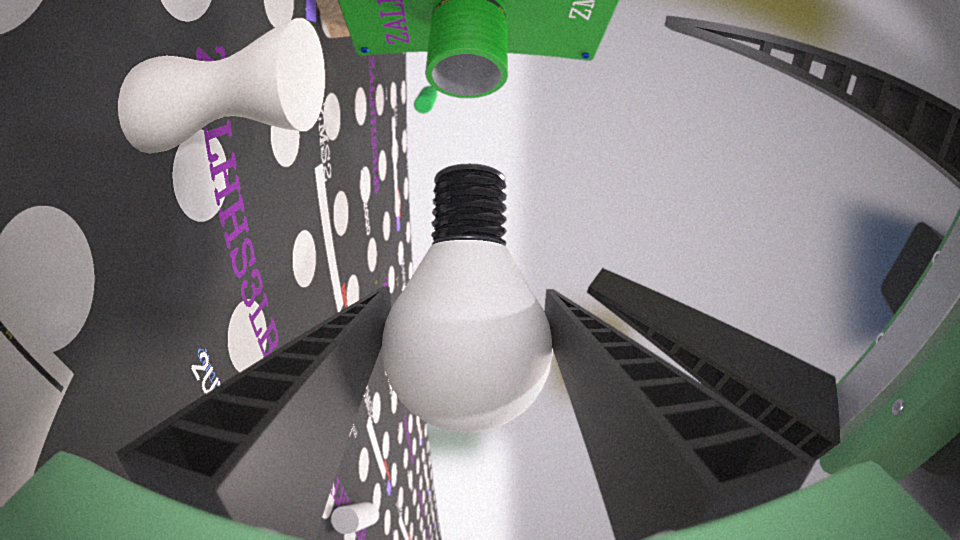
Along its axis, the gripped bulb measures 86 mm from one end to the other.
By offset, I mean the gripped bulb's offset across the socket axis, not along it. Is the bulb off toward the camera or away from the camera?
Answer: away from the camera
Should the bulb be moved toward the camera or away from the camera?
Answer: toward the camera
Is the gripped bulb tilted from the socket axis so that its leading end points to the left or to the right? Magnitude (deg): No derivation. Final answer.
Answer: 0 degrees
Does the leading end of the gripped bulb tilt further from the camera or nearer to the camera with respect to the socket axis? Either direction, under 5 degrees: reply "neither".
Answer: neither
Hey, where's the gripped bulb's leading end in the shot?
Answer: [470, 177]
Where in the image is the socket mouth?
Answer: [466, 75]
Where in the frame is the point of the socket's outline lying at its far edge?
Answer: [466, 95]
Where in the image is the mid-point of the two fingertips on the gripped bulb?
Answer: [467, 305]
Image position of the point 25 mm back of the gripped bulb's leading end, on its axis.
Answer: [468, 246]
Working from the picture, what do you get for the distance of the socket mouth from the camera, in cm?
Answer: 15.6 cm
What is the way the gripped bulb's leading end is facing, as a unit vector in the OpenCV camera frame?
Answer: [0.01, -0.99, 0.17]
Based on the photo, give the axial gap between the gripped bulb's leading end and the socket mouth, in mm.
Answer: 44
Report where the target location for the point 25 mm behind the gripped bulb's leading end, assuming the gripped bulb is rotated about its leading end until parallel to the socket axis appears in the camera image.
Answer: [468, 246]
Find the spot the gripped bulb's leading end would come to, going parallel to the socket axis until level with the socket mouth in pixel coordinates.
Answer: [472, 79]
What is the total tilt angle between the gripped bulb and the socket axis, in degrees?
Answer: 0
